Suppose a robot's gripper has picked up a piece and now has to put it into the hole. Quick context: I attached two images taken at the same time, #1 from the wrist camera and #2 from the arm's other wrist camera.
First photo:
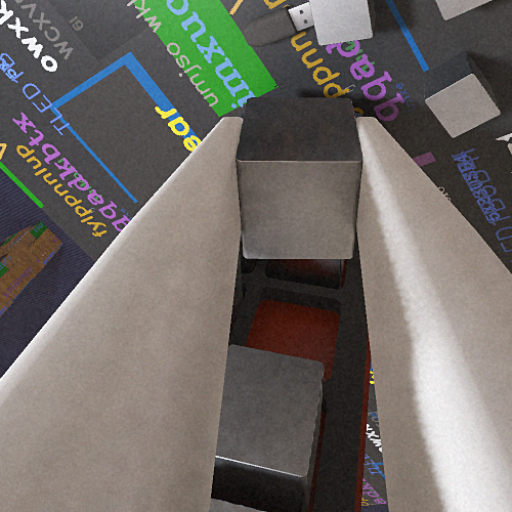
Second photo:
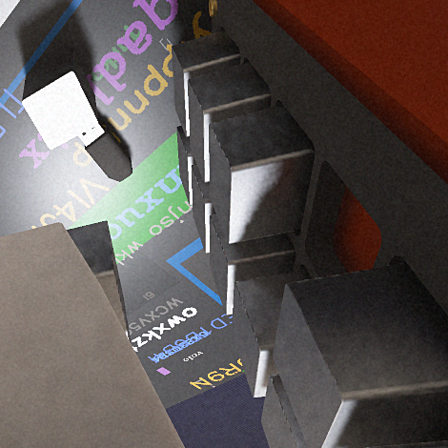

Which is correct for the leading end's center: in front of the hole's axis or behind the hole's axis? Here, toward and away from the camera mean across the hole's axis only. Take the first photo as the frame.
In front
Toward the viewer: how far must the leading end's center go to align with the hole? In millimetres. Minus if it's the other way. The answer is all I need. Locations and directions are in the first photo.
-3.9
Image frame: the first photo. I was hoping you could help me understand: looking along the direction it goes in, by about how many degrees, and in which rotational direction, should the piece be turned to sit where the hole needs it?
11° clockwise
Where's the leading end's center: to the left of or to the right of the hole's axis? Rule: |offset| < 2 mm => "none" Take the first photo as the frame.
none
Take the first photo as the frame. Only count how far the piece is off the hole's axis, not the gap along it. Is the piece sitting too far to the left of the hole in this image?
No
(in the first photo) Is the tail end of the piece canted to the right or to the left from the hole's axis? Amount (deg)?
0°
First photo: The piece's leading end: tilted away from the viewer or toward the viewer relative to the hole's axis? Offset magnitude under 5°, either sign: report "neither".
neither
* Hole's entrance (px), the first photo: (291,329)
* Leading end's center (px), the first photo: (298,219)
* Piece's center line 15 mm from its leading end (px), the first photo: (298,172)
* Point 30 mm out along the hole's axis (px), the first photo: (292,262)
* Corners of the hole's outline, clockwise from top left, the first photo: (259,285), (342,299), (330,383), (234,363)
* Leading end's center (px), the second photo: (120,287)
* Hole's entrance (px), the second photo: (336,243)
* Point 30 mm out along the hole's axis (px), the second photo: (200,268)
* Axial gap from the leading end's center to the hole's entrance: 49.6 mm
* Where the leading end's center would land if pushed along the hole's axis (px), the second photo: (345,246)
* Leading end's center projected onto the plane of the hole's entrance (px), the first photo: (296,341)
